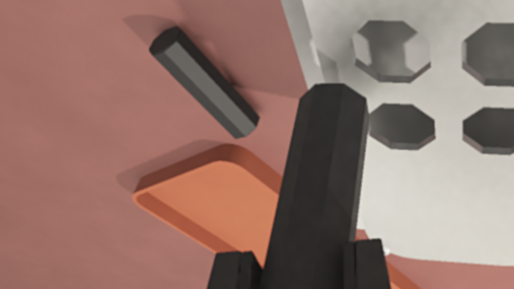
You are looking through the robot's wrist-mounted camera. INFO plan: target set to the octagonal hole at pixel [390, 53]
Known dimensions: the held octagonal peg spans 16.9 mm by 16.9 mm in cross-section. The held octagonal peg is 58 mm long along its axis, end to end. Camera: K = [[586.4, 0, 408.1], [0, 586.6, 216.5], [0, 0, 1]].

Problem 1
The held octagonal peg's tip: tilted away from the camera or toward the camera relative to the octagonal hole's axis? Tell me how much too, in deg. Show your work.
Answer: Tip at (335, 106)
50 mm back along its center line: (306, 280)
If it were straight, that would be at (288, 282)
The difference has a component of 5.3 px toward the camera
At about 1.99 px/mm, that's 5.3 / 1.99 = 2.7 mm
Its tail end leans asin(2.7 / 50) = 3° that way, so its tip points away from the camera
=> Away, 3°
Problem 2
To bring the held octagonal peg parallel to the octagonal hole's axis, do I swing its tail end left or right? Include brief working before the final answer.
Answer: Tip at (335, 106)
50 mm back along its center line: (306, 280)
If it were straight, that would be at (288, 282)
The difference has a component of 18.1 px right
At about 4.88 px/mm, that's 18.1 / 4.88 = 3.7 mm
Its tail end leans asin(3.7 / 50) = 4° that way, so its tip points left
=> Left
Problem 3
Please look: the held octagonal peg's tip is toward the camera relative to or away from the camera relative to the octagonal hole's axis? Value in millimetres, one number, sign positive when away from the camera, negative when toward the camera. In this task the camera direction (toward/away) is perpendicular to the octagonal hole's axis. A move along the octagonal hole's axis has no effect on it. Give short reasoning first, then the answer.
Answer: Tip at (335, 106), octagonal hole at (390, 53)
Gap along the axis ≈ 8.4 mm
Pushed straight in, it lands at (341, 83)
Its miss has a component of 41.5 px away from the camera
Scale that way ≈ 2.88 px/mm
Offset = 41.5 / 2.88 = 14.4 mm
=> 14.4
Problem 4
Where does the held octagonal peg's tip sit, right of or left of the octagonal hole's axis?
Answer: Left
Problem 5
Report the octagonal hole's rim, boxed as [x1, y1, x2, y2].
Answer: [349, 20, 430, 83]
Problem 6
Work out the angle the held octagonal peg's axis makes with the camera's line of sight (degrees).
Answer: 46°
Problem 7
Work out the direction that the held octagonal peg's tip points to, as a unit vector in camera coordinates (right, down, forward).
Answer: [0.05, -0.82, 0.57]
